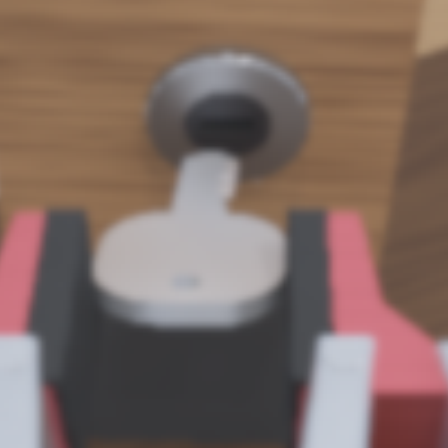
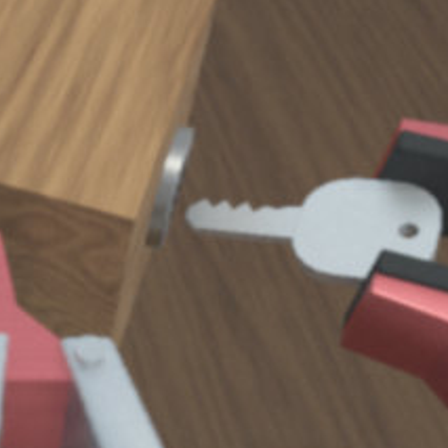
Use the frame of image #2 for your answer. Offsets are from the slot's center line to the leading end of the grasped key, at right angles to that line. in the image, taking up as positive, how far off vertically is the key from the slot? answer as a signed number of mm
-4.8 mm
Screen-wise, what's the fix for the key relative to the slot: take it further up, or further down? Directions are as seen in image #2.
Take it further up on the screen.
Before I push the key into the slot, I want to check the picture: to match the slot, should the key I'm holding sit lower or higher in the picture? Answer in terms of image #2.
higher
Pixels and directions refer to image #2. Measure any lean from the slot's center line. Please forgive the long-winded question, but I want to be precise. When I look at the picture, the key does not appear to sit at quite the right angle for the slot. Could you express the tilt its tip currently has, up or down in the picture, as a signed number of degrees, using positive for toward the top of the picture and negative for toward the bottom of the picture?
-10°
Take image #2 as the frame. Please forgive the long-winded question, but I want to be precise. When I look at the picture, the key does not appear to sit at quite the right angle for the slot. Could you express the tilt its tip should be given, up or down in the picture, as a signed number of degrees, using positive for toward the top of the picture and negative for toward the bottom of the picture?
+10°
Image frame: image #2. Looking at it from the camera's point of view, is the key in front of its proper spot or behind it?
behind
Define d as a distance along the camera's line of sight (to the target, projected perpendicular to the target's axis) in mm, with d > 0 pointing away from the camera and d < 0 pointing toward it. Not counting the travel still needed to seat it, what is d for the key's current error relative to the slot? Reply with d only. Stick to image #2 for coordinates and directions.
1.7
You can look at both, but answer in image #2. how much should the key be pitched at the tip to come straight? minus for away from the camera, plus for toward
+16°
